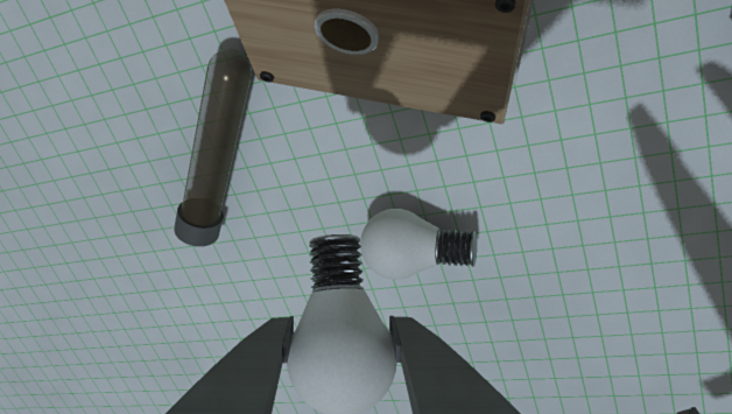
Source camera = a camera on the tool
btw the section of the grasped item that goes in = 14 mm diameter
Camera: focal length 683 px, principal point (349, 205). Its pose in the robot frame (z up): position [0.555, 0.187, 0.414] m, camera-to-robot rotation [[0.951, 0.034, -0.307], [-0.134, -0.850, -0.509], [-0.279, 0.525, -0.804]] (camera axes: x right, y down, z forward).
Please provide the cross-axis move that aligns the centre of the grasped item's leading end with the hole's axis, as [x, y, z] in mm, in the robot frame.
[-12.5, 5.5, 2.0]
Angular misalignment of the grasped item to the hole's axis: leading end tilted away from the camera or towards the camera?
Towards
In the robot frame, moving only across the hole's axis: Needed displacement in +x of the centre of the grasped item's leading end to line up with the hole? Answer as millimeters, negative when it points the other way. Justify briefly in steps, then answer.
Move right ≈ -13.8 mm, along [0.90, -0.40, -0.15]
Move away from the camera ≈ 0.1 mm, along [-0.41, -0.72, -0.55]
x: -13.8 × 0.9 + 0.1 × -0.41 = -12.5 mm
Answer: -12.5
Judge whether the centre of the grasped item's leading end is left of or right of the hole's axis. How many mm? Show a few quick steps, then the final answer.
Leading end at (334, 239), hole at (345, 35)
Gap along the axis ≈ 60.4 mm
Pushed straight in, it lands at (390, 49)
Its miss has a component of 47.1 px right
Scale that way ≈ 3.42 px/mm
Offset = 47.1 / 3.42 = 13.8 mm
Answer: 13.8 mm right
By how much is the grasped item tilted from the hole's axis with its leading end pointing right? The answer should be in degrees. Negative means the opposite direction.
-20
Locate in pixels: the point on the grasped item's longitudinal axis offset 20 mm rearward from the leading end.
(339, 316)
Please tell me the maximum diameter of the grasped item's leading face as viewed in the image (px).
51
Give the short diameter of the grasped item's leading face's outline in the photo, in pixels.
11
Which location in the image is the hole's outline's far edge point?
(342, 49)
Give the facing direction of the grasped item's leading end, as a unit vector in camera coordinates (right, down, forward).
[-0.06, -0.97, 0.25]
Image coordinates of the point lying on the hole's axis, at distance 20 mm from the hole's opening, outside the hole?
(326, 93)
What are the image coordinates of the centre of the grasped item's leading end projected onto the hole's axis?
(284, 224)
